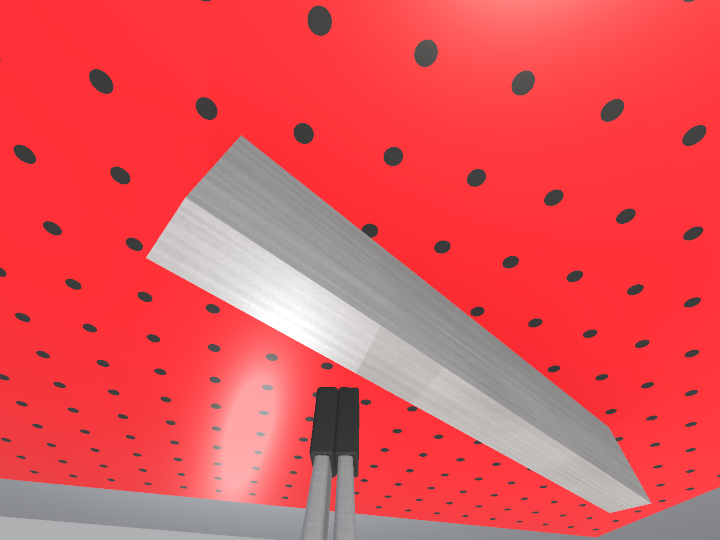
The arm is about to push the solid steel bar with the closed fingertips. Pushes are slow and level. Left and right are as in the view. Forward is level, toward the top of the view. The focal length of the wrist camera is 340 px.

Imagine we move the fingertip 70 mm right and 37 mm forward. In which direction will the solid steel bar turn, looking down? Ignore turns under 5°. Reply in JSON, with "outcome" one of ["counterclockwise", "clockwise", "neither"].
{"outcome": "clockwise"}

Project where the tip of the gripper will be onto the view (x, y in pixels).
[562, 338]

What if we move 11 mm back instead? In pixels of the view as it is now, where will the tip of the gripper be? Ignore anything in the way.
[340, 415]
